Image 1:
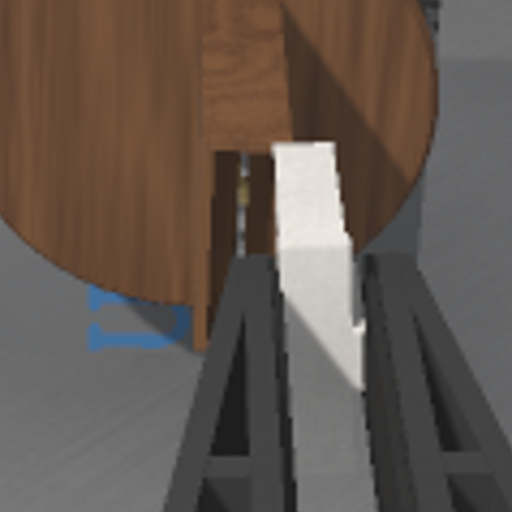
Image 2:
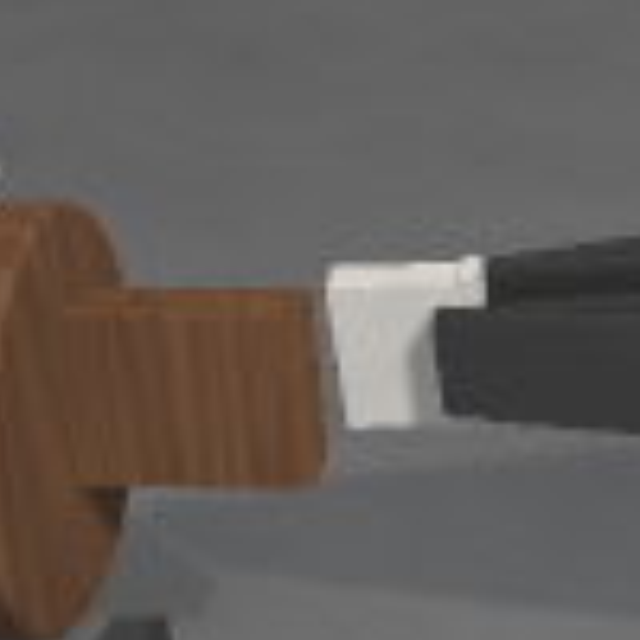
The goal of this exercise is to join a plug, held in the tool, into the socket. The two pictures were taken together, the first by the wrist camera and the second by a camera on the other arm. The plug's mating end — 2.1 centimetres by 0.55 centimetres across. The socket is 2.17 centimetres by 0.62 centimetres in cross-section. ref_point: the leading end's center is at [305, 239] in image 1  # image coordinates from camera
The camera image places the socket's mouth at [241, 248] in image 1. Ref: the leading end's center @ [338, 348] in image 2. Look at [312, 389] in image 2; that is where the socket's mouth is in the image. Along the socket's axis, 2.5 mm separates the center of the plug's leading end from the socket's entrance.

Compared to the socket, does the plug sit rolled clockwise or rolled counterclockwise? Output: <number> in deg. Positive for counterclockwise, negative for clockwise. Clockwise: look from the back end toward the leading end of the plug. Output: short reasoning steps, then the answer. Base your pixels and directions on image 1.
Across its leading end, its midline runs from [276, 240] to [334, 238]
Matched to the socket, that would run from [276, 239] to [334, 240]
So it's rolled about 4° counterclockwise
=> 4

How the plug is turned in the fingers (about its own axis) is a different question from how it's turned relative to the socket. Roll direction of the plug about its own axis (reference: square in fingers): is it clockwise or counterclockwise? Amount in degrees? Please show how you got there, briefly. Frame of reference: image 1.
Across its leading end, its midline runs from [276, 240] to [334, 238]
Square in the fingers, that would run from [276, 240] to [334, 239]
So it's rolled about 1° counterclockwise
=> Counterclockwise, 1°

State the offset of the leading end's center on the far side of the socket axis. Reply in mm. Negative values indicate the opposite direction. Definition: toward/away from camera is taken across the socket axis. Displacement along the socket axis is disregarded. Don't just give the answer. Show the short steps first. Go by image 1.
Image 1: leading end at [305, 239], socket at [241, 248]
Image 2: leading end at [338, 348], socket at [312, 389]
Let g be the gap along the axis, d the offset away from image 1's camera, and s the offset to the right in image 1
s ≈ 6.2 mm
In image 1 it looks -0.6 mm out along the axis: 0.56 g + 0.83 d - 0.03 s = -0.6
In image 2 it looks 3.3 mm out along the axis: 0.98 g + 0.13 d + 0.18 s = 3.3
Solving: g = 2.5 mm, d = -2.2 mm
=> -2.2

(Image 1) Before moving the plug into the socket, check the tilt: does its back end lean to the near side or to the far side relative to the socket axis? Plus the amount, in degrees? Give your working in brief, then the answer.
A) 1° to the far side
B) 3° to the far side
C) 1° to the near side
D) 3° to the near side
If it were straight, the plug would be seen about 34° from end-on
It's seen about 31° from end-on
Its back end leans 34 - 31 = 3° to the near side, so its leading end points to the far side
=> D
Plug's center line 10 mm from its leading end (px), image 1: [311, 298]
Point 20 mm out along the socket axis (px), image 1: [245, 381]
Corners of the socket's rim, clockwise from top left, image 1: [213, 150], [278, 152], [268, 341], [206, 340]
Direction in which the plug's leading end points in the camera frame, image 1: [-0.01, -0.31, 0.95]
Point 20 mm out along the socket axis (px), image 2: [467, 390]
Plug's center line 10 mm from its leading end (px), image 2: [414, 345]
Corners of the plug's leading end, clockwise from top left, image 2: [331, 267], [353, 404], [346, 427], [323, 288]
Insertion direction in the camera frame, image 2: [-0.99, 0.01, 0.12]
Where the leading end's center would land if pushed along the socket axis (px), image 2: [320, 348]
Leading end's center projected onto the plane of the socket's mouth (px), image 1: [304, 225]

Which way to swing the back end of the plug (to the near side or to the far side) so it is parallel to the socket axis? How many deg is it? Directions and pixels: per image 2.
Far side, 1°
